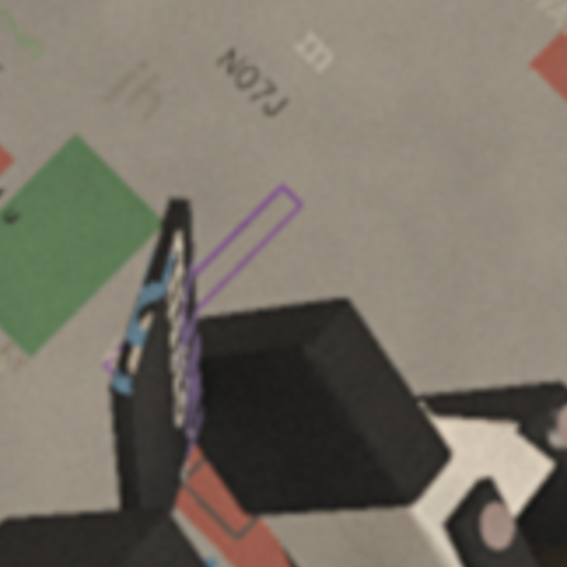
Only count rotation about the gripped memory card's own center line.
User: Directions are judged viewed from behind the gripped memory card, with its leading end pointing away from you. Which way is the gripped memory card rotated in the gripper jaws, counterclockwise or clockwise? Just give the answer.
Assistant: Clockwise
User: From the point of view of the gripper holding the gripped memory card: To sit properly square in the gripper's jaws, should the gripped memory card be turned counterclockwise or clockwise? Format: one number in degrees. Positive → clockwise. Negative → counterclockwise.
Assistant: -22
